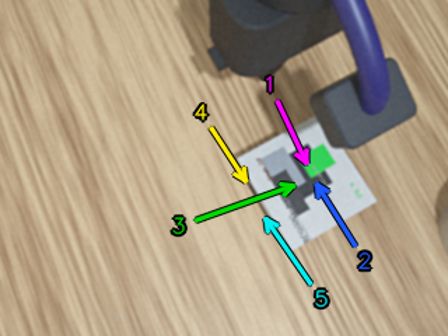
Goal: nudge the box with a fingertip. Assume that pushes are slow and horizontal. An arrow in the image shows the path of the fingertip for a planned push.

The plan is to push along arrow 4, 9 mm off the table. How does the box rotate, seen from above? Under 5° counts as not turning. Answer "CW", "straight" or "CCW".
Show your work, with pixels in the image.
The push goes from [211, 128] to [245, 180].
In the image, it goes mostly down.
The center of mass is at [303, 182].
The push's line passes left of the center of mass.
Pushing down, left of the center of mass, turns it counterclockwise.
Answer: CCW
